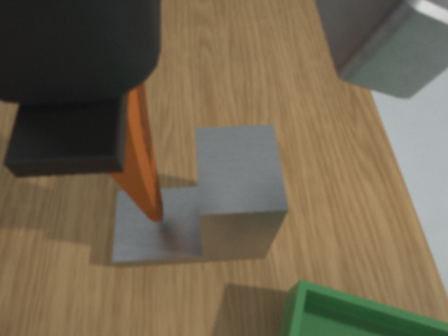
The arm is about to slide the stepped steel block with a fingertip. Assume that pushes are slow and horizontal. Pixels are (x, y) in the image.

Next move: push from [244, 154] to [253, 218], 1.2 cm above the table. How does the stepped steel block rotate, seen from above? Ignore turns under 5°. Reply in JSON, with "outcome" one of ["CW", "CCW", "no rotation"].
{"outcome": "CW"}
